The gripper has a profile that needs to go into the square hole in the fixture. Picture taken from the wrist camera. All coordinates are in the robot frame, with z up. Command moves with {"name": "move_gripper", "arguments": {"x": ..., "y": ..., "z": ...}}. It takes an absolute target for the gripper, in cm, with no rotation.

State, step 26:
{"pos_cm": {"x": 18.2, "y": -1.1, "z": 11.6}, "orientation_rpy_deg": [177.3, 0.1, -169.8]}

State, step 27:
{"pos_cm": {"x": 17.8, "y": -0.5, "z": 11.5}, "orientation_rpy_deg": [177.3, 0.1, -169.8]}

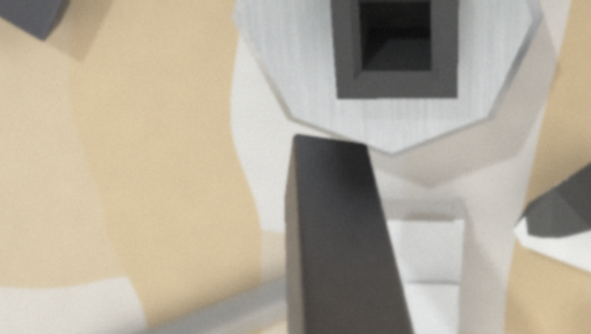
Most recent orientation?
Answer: [177.3, 0.1, -169.8]
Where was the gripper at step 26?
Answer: {"x": 18.2, "y": -1.1, "z": 11.6}
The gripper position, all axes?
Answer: {"x": 17.8, "y": -0.5, "z": 11.5}
